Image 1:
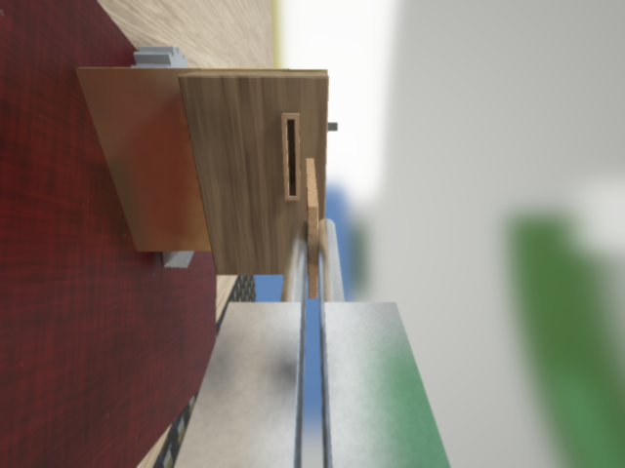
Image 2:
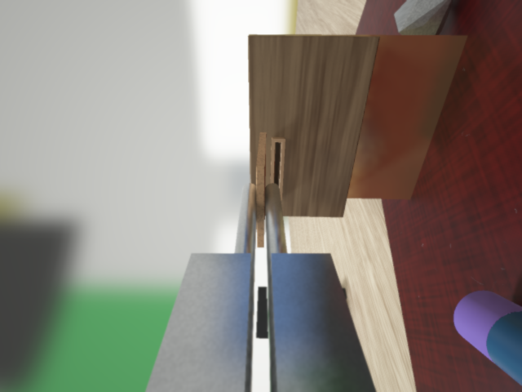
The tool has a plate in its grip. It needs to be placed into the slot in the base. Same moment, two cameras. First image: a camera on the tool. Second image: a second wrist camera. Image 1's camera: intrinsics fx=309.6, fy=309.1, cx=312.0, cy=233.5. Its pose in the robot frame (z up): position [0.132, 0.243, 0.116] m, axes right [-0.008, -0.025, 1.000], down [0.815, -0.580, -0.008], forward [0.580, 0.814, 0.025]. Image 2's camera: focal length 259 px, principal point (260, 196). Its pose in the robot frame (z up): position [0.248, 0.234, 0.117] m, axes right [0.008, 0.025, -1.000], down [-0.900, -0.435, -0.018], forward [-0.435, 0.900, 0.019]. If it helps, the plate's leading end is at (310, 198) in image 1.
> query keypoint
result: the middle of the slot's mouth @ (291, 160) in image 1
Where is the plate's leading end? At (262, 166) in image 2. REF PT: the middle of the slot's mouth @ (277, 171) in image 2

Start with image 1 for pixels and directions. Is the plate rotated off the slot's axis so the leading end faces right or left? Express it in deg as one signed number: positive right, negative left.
0

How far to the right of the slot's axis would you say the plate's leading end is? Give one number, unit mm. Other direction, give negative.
+9.1

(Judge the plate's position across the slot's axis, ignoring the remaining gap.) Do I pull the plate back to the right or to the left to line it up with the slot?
left

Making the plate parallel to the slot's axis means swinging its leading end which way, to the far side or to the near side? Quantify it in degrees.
Far side, 1 deg

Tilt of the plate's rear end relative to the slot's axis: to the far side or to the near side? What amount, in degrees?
Far side, 1 deg

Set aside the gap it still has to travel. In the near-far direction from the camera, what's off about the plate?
It's too far from the camera.

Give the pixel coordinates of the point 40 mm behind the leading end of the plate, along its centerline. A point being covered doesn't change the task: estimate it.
(312, 248)

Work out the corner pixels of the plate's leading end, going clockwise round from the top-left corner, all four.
(306, 158), (313, 158), (313, 233), (307, 233)

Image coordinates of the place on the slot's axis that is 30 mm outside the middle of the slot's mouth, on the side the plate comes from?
(289, 183)

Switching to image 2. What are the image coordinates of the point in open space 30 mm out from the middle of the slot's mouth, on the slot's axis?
(278, 195)

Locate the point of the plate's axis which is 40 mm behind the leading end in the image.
(260, 204)

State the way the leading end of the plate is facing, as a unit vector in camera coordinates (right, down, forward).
[0.03, -0.49, 0.87]

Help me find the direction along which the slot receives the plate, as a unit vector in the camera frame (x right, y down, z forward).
[0.03, -0.51, 0.86]

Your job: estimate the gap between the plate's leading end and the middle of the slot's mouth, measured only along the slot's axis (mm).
19.1 mm

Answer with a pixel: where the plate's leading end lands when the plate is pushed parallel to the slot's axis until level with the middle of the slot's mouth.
(263, 153)

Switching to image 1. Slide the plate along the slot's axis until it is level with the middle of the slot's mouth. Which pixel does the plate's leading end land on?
(309, 183)

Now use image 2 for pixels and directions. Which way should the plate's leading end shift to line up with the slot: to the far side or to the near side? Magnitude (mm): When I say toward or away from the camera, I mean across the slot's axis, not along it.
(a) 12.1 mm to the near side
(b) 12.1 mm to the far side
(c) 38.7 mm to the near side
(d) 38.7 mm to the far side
b
